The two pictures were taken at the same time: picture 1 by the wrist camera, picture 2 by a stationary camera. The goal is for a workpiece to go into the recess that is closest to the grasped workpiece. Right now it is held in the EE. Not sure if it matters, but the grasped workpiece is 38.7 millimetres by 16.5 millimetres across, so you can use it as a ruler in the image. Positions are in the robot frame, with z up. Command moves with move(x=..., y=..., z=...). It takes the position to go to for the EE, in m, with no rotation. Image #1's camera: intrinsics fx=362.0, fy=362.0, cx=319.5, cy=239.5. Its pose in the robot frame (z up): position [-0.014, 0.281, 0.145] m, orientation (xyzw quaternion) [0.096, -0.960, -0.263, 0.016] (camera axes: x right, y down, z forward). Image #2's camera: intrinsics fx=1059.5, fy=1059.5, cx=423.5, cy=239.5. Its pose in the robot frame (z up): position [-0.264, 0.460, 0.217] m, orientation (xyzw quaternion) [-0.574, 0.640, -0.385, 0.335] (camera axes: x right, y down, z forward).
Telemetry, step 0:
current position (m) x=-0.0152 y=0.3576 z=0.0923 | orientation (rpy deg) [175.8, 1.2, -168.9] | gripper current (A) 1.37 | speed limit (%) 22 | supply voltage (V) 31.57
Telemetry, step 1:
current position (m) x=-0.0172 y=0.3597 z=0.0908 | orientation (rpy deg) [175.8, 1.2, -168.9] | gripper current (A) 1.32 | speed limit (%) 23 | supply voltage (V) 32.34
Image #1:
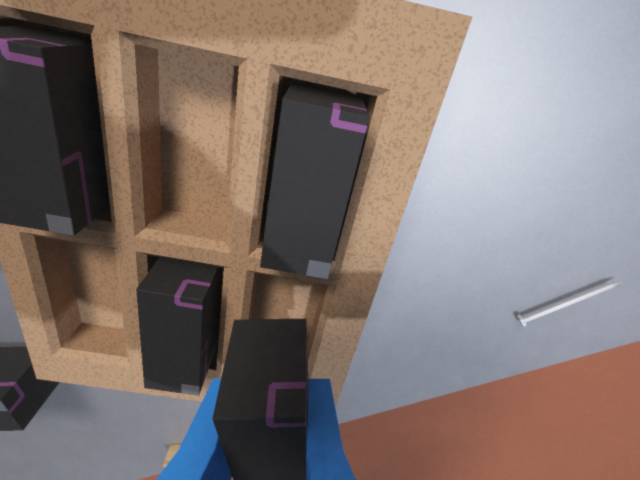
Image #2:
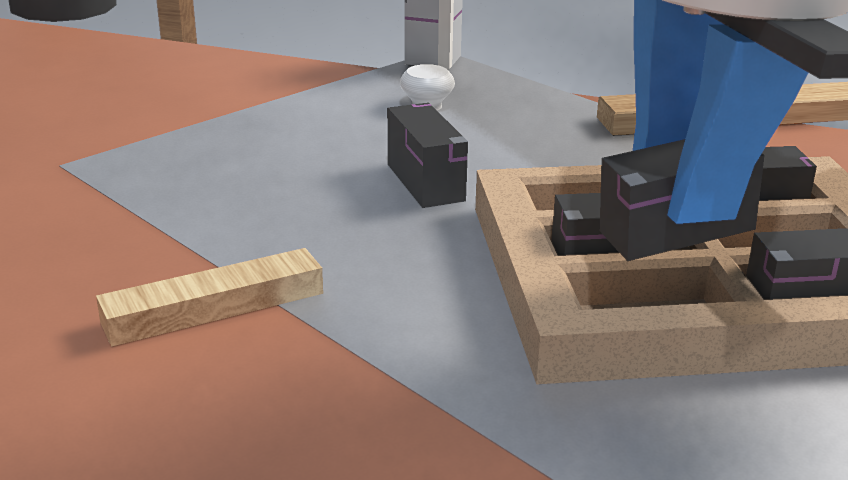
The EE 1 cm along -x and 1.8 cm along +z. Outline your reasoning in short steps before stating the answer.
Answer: Now at x=-0.0172 y=0.3597 z=0.0908
Move by x=-0.0100 y=0.0000 z=0.0180
x: -0.0172 - 0.0100 = -0.0272
y: 0.3597 + 0.0000 = 0.3597
z: 0.0908 + 0.0180 = 0.1088
Final answer: move(x=-0.0272, y=0.3597, z=0.1088)

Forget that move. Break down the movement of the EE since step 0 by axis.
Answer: x=-0.0020 y=0.0021 z=-0.0015
